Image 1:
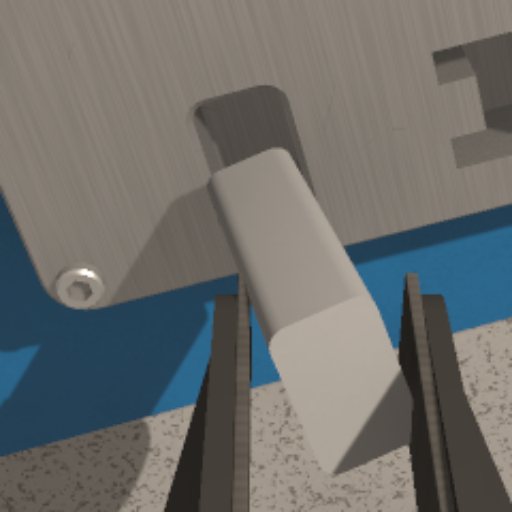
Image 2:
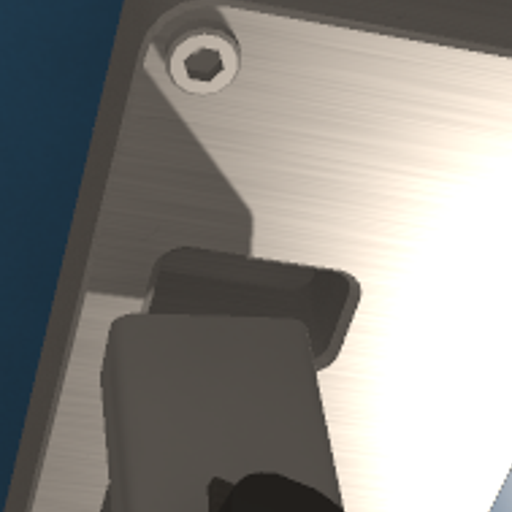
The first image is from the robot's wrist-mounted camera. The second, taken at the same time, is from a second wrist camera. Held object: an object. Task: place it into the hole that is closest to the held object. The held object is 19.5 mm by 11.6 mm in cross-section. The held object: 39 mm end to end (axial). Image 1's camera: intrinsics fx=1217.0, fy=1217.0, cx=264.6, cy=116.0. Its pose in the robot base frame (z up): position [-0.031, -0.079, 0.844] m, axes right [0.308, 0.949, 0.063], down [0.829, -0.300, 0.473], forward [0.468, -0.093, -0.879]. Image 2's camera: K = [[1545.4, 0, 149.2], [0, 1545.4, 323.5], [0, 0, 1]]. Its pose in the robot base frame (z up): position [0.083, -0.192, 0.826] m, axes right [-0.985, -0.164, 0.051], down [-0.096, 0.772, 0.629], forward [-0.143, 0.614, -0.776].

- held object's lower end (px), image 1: (269, 222)
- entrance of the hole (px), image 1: (252, 162)
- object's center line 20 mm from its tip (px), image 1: (305, 297)
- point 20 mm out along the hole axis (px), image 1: (261, 246)
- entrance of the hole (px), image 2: (248, 312)
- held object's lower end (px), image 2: (202, 354)
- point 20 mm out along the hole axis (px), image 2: (270, 447)
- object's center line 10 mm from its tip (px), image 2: (214, 436)
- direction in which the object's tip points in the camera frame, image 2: [-0.09, -0.76, 0.65]
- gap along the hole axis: 7.2 mm
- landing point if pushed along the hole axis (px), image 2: (197, 309)
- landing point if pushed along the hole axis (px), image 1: (266, 193)

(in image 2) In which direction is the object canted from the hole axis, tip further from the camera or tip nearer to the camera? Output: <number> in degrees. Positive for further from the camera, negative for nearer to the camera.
-11

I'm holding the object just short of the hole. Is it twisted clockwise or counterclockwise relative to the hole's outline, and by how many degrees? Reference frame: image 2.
Counterclockwise, 5 degrees.

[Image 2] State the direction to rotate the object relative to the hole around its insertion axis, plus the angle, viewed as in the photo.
clockwise, 5°

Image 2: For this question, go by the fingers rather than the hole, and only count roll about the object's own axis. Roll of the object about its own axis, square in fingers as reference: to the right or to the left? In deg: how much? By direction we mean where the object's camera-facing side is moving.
left, 20 degrees

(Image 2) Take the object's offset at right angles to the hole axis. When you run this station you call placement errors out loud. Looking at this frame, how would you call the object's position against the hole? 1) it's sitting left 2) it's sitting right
1

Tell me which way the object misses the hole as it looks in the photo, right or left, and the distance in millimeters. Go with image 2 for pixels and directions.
Left, 5.1 millimeters

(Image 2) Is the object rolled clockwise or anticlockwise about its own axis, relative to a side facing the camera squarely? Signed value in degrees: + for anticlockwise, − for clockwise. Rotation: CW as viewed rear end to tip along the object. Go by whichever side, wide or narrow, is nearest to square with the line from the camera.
-15

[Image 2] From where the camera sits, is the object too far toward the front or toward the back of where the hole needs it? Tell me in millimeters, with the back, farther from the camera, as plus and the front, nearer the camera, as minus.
-1.4 mm

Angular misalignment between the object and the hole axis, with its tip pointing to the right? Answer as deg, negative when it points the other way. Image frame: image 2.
-1
